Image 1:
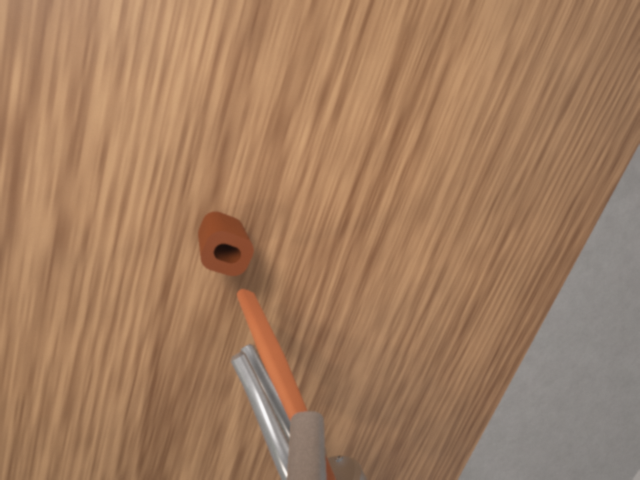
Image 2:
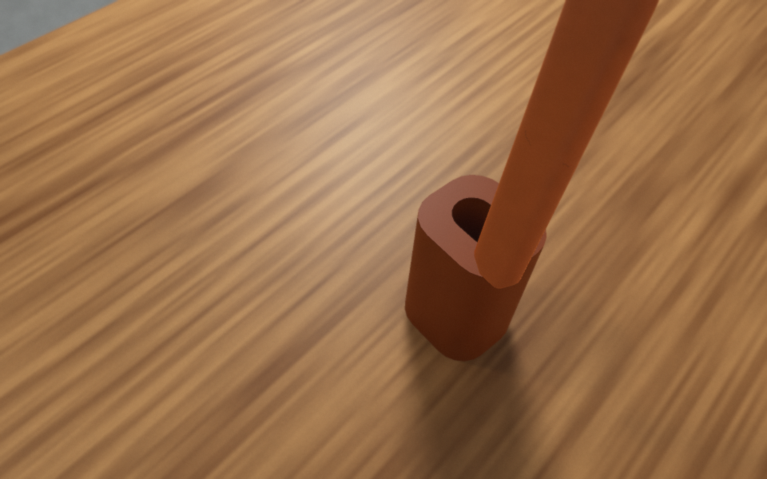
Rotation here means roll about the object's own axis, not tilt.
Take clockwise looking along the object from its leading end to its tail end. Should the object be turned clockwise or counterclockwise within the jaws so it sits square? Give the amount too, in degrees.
31.1° clockwise
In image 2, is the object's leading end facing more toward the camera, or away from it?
Away
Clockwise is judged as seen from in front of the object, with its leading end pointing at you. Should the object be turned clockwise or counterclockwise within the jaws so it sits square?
Clockwise
